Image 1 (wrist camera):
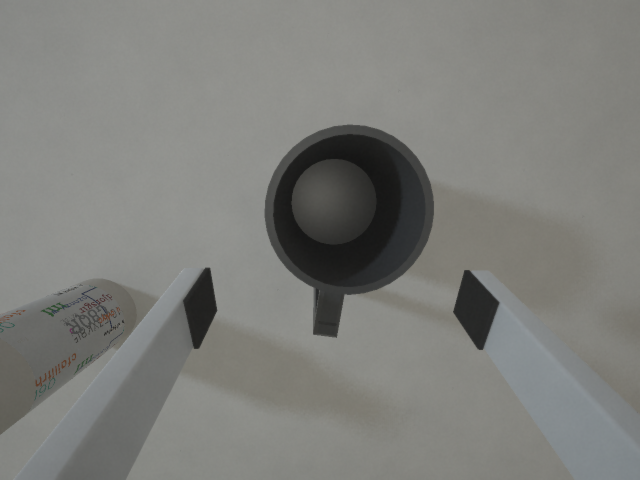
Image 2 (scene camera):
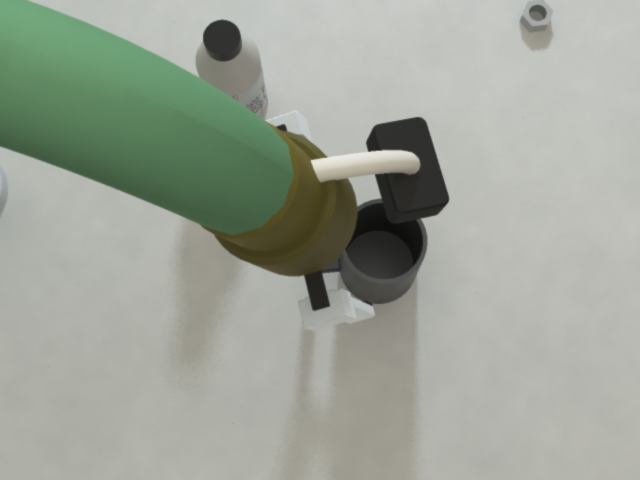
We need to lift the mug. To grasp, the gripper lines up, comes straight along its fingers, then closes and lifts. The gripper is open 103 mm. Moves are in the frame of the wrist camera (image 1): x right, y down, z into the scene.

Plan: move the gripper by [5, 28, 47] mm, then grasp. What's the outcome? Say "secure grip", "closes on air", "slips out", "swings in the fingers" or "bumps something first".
secure grip

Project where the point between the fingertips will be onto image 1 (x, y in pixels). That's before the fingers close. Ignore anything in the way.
[340, 323]

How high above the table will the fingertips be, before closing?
59 mm

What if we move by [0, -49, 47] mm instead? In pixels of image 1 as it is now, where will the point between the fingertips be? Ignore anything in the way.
[332, 192]

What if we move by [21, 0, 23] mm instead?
[377, 282]
